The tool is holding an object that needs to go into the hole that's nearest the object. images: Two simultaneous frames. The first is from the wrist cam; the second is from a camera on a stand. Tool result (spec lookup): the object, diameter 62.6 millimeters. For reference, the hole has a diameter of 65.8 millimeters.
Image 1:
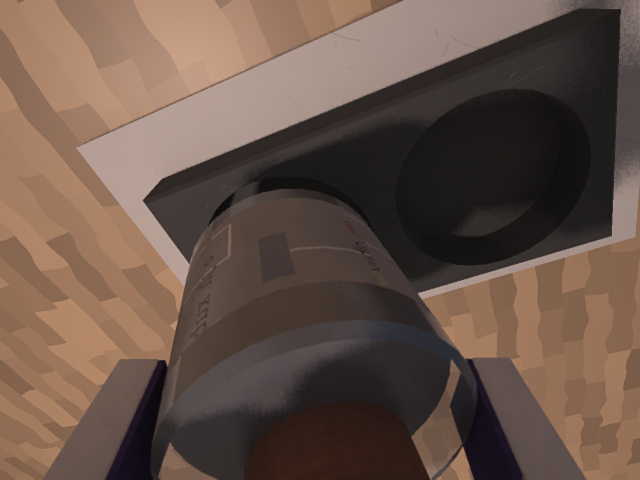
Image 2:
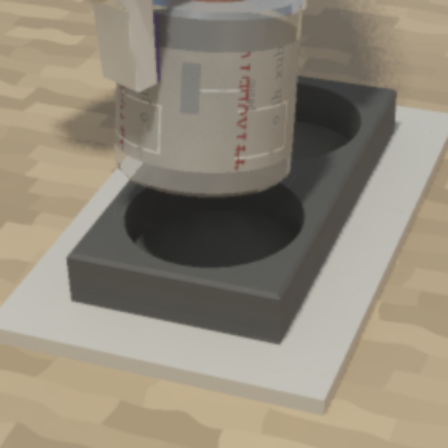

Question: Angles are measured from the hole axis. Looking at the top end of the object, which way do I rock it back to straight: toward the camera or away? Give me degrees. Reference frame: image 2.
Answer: Toward the camera, 11°
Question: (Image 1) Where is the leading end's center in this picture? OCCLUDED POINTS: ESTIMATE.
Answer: (288,275)
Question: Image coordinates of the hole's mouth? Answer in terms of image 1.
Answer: (291,256)
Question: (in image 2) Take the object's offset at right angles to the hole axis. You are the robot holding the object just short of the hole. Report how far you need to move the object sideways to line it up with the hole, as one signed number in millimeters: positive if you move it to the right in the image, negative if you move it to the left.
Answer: +3.6 mm
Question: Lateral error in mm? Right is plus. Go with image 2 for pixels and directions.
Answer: -3.6 mm
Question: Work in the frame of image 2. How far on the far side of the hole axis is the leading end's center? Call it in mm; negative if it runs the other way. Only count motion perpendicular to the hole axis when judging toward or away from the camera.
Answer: 3.7
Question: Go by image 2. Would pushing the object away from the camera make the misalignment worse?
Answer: Yes
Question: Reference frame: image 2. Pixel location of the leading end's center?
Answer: (202,167)
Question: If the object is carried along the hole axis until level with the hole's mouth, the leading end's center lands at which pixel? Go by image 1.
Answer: (291,245)
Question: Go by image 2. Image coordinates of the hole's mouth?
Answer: (214,215)
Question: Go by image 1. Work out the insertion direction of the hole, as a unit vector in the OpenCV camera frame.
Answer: [-0.01, -0.54, 0.84]
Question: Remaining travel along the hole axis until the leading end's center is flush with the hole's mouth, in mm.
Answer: 18.4 mm
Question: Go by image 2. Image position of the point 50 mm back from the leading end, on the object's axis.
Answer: (208,29)
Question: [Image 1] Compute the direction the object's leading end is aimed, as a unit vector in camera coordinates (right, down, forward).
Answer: [-0.21, -0.46, 0.86]
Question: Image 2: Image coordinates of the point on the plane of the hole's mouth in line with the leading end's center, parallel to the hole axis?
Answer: (204,210)
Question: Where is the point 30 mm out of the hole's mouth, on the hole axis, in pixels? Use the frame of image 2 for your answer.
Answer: (211,143)
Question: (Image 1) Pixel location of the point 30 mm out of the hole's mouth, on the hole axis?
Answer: (285,310)
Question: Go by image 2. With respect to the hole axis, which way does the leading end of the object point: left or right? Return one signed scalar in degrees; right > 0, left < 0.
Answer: -5
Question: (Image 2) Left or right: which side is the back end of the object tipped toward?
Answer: Right
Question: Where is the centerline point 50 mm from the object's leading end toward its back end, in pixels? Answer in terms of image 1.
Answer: (316,400)
